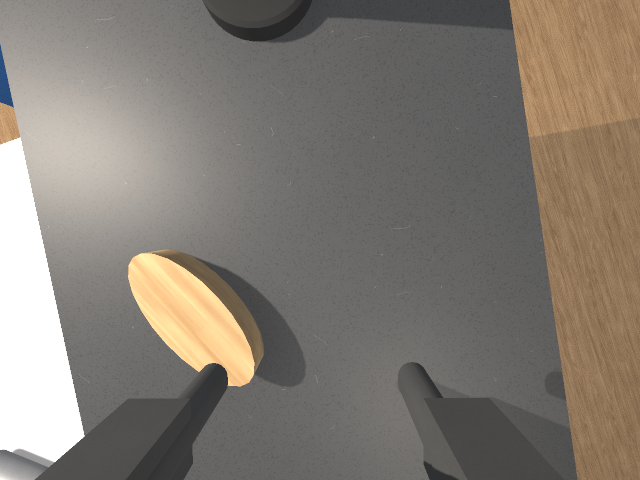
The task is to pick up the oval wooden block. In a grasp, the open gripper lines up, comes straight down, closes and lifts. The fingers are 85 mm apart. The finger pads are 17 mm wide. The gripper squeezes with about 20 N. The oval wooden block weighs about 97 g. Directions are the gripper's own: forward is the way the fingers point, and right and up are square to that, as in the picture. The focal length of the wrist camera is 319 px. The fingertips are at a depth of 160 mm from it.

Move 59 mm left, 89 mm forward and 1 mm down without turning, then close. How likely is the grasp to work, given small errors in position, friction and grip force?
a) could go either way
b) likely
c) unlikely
c

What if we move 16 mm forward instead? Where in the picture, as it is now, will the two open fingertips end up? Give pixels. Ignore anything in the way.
(237, 365) and (391, 364)

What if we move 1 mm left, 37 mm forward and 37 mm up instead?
(243, 291) and (381, 290)

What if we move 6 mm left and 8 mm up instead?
(216, 363) and (386, 362)
